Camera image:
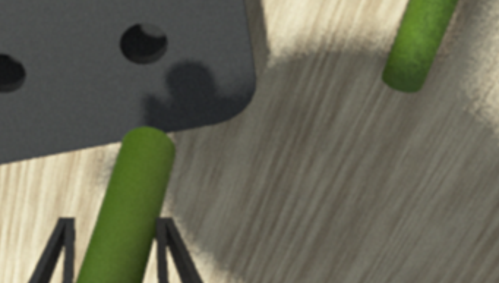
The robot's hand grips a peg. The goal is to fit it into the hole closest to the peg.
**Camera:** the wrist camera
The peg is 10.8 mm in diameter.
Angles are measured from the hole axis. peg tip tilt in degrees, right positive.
12
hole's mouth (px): x=143, y=44
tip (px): x=148, y=149
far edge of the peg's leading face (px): x=149, y=170
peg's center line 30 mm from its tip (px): x=116, y=260
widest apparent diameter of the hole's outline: 49 px
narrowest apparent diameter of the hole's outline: 42 px
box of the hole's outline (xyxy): [119, 23, 168, 64]
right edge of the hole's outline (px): x=168, y=42
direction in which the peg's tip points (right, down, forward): [0.21, -0.67, 0.71]
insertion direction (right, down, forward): [0.00, -0.69, 0.73]
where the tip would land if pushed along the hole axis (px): x=143, y=44
